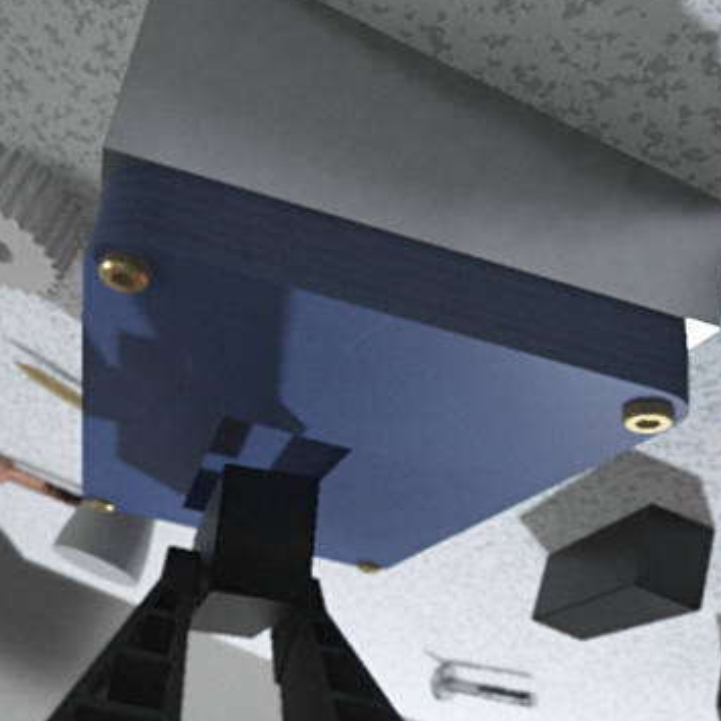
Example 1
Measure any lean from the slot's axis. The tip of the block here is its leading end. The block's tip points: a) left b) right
a
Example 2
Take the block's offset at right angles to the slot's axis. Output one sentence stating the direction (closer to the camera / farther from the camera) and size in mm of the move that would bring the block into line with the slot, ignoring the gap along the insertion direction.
Move it 2.4 mm farther from the camera.
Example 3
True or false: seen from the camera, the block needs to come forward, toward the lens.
False
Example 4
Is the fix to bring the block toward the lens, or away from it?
Away from the lens, 2.4 mm.
